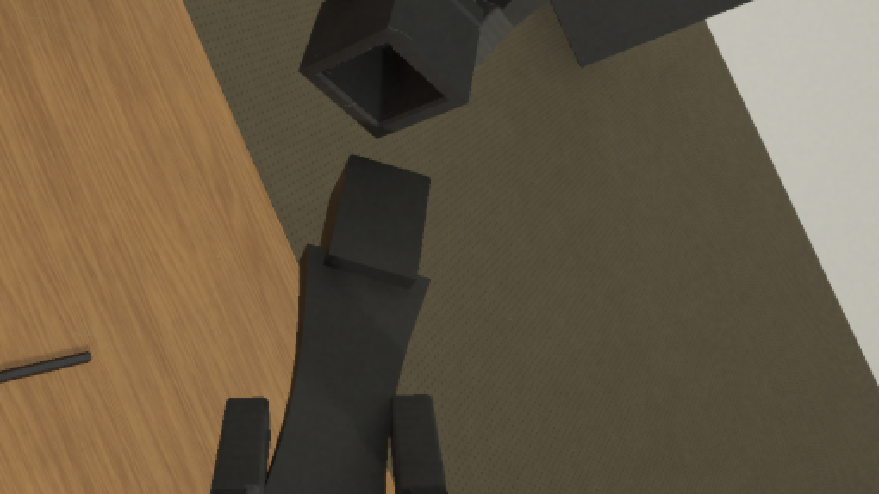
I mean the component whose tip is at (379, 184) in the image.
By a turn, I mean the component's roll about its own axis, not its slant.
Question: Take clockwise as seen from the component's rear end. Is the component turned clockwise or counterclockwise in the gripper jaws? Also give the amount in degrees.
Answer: Clockwise, 14 deg
